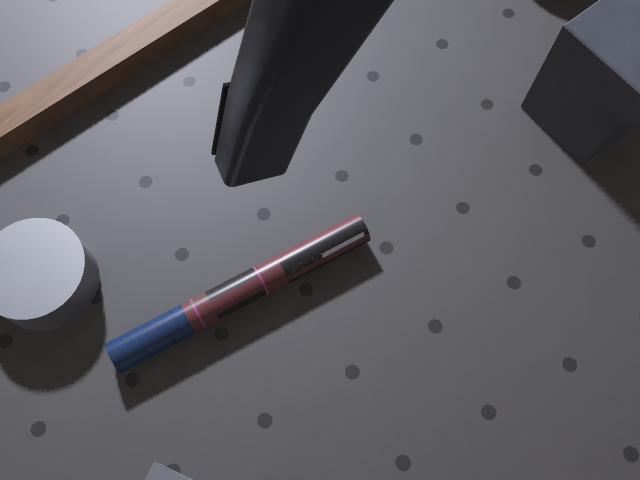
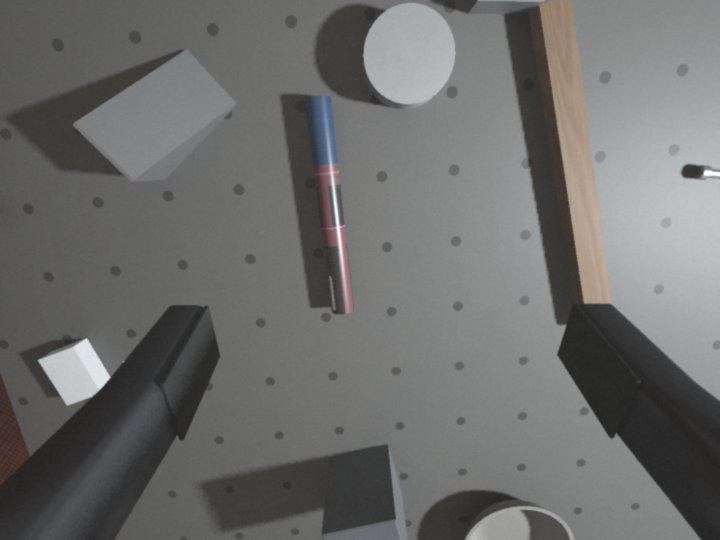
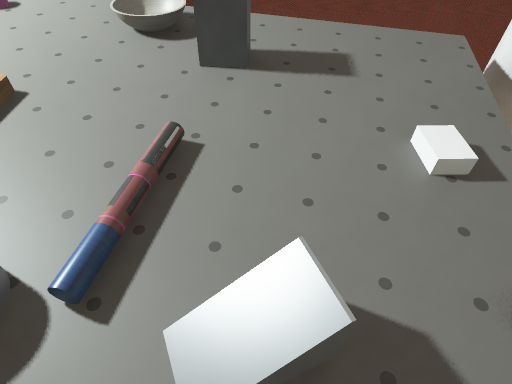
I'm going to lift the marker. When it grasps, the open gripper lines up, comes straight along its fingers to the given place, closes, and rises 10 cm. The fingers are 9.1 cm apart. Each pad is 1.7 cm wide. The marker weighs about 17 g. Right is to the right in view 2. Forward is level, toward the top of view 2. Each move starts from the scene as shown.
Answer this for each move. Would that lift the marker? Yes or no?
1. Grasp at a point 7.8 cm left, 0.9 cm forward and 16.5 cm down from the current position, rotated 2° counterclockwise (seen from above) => No
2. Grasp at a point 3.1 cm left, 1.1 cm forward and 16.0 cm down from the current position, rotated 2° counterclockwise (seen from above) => No
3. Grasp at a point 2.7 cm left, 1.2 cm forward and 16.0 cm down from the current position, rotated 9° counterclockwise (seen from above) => No
